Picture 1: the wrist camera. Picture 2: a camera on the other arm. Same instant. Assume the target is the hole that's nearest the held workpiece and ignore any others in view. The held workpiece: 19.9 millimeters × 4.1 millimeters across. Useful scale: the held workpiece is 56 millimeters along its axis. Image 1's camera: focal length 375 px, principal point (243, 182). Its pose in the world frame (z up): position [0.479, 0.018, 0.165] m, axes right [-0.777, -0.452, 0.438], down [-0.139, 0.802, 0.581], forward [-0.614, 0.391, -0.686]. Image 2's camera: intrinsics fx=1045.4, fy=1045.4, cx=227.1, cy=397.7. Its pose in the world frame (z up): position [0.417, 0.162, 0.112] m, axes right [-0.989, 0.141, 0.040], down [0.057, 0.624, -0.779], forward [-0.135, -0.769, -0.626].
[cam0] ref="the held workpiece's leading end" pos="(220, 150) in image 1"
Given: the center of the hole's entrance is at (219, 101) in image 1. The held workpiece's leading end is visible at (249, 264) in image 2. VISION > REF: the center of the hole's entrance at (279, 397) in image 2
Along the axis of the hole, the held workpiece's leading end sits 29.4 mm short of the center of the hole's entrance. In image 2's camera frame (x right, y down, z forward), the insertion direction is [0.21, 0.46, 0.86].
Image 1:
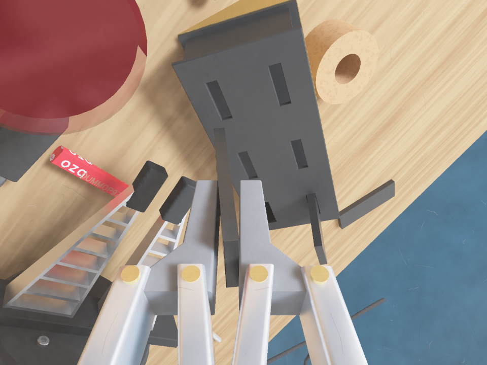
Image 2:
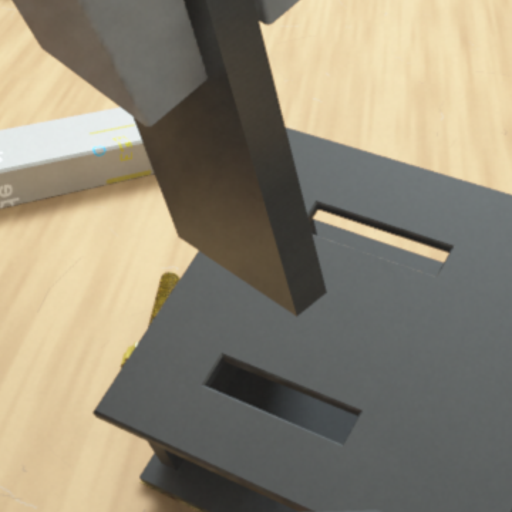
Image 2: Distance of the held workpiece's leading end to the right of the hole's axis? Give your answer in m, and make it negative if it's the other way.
0.0018
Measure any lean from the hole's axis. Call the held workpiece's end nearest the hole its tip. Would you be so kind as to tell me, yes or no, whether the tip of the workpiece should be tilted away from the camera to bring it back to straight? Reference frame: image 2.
Yes
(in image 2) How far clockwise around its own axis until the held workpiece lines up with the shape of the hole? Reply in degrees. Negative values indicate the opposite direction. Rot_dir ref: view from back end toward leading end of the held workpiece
-17.3
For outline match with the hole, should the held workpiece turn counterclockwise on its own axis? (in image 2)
Yes
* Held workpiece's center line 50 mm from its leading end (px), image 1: (230, 247)
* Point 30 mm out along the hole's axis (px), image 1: (216, 149)
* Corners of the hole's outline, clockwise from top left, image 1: (205, 83), (216, 80), (232, 118), (222, 120)
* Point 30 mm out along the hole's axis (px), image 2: (232, 266)
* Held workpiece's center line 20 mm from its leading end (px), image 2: (198, 106)
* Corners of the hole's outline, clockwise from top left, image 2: (222, 354), (360, 411), (342, 443), (203, 384)
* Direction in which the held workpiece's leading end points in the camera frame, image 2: [0.24, 0.62, 0.74]
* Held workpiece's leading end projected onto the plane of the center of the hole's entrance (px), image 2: (292, 393)
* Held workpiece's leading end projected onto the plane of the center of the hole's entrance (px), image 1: (222, 103)
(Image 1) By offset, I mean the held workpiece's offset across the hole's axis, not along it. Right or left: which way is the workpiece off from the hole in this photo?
It's off to the right.
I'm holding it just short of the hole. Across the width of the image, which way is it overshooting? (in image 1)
To the right.
